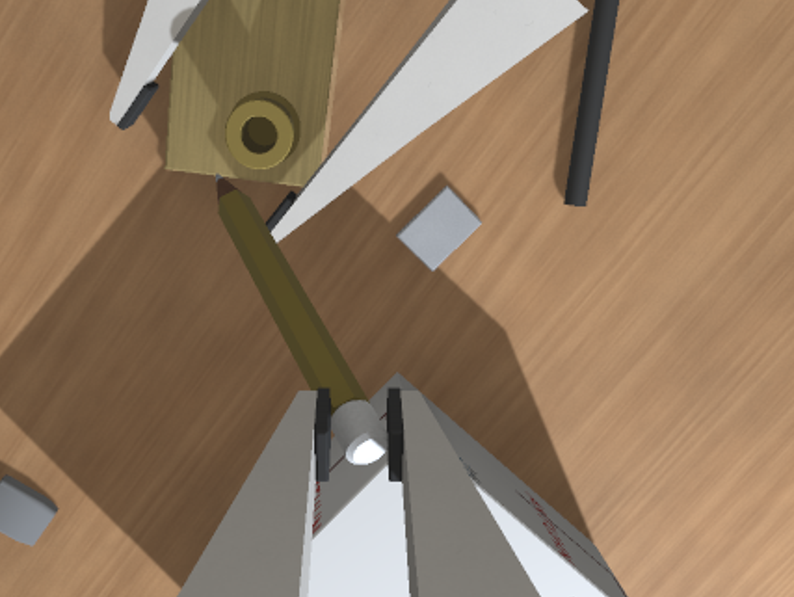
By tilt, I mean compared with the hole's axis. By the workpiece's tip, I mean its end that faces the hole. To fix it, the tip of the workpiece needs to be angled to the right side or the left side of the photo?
It needs to be angled to the right side.
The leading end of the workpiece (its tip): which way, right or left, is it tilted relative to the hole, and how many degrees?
Left, 20.0°
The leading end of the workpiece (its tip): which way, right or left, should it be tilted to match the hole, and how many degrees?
Right, 20.0°
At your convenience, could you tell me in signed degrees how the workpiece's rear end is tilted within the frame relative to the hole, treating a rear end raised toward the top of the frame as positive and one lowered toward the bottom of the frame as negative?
-25.0°
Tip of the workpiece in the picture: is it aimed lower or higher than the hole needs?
higher
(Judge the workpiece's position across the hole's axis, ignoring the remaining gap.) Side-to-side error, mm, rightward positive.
-10.7 mm
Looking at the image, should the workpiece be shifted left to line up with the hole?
No
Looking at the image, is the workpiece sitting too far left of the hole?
Yes
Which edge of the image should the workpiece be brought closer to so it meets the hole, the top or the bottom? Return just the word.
top
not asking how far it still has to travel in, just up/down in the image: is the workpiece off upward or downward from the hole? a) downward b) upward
a
